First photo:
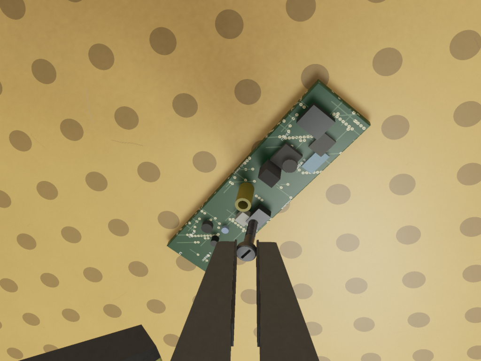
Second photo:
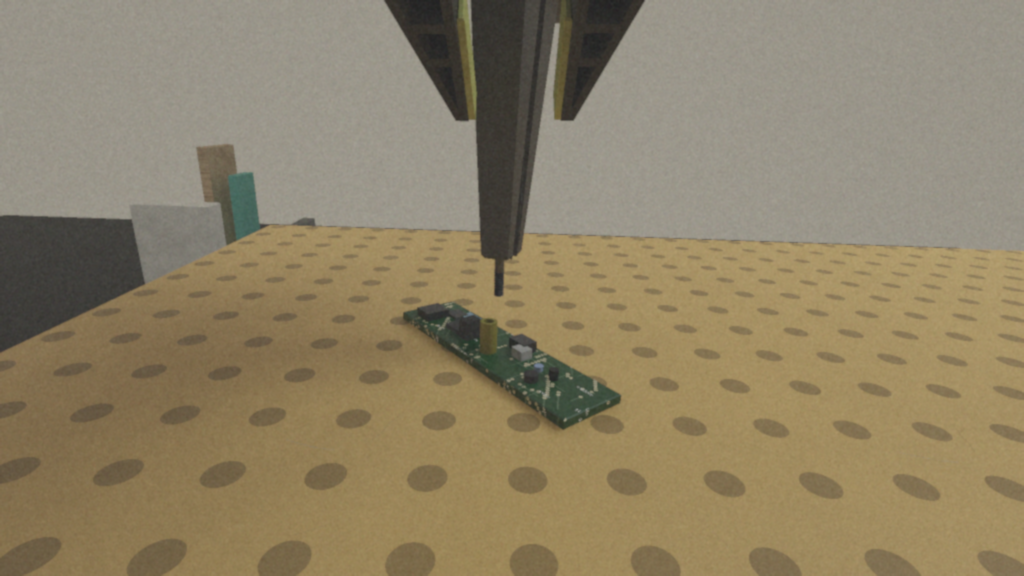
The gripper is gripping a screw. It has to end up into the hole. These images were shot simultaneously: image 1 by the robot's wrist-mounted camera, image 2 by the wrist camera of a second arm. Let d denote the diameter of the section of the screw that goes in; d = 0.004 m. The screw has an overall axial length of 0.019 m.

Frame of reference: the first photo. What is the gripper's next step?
Move the screw 5.7 mm to the left and 1.2 mm toward the viewer. Then guide it straight in.
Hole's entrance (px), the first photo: [242, 205]
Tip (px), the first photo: [253, 223]
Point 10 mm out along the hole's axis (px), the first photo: [239, 219]
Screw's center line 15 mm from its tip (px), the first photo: [247, 246]
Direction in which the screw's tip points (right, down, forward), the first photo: [0.17, -0.51, 0.84]
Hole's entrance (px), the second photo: [488, 321]
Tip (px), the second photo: [498, 295]
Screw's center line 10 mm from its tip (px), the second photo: [499, 270]
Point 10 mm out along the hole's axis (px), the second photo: [489, 296]
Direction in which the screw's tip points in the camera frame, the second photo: [-0.03, 0.94, 0.35]
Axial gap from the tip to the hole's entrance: 9.0 mm
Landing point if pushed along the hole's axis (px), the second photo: [497, 316]
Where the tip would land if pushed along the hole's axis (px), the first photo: [255, 210]
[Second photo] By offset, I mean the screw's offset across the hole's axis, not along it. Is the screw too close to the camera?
No.
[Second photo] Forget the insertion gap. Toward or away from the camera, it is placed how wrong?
Too far away from the camera
